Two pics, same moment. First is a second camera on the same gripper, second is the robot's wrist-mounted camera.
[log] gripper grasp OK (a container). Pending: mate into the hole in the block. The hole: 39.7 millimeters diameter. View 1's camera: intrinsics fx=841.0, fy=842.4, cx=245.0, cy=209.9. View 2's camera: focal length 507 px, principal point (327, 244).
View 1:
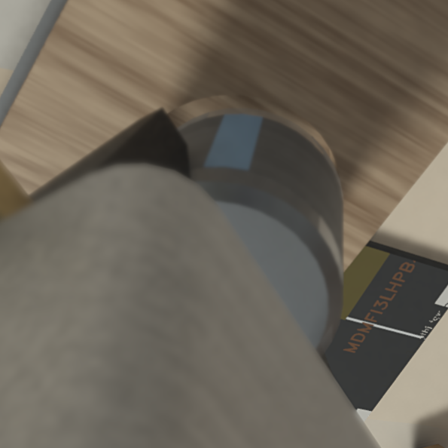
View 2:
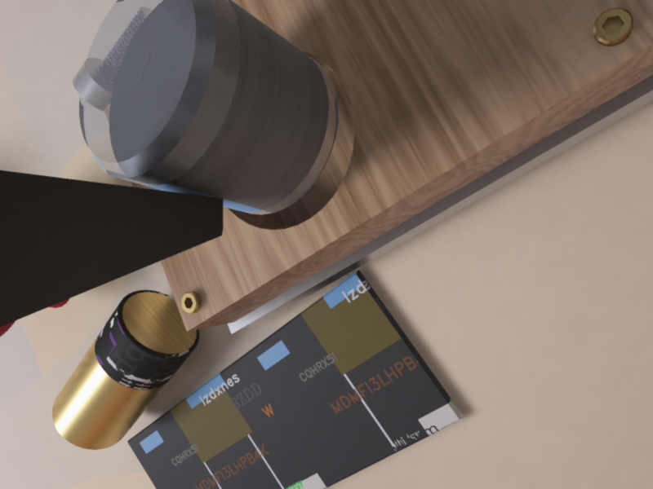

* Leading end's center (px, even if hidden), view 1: (243, 199)
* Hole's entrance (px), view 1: (230, 198)
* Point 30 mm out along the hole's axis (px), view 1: (238, 295)
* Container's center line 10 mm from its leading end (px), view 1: (237, 224)
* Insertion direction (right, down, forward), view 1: [-0.05, -0.49, 0.87]
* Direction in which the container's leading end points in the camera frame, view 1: [0.11, -0.42, 0.90]
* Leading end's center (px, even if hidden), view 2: (276, 136)
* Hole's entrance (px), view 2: (274, 140)
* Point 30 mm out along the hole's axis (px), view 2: (170, 109)
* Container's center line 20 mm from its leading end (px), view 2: (204, 102)
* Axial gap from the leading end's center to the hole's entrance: 3 mm
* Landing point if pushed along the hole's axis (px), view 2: (284, 138)
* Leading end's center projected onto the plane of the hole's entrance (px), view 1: (242, 191)
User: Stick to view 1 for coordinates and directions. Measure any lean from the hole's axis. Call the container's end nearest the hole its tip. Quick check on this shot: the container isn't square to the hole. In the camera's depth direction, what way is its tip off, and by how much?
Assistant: Away from the camera, 5°
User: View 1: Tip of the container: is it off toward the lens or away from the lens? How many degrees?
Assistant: Away from the lens, 5°
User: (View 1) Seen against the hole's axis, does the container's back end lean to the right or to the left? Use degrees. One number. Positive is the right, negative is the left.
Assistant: -9
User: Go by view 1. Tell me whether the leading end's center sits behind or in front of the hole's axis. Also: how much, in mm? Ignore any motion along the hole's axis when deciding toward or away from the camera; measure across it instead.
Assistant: In front, 1 mm
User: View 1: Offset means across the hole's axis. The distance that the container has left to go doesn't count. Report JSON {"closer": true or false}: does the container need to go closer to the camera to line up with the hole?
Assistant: {"closer": false}
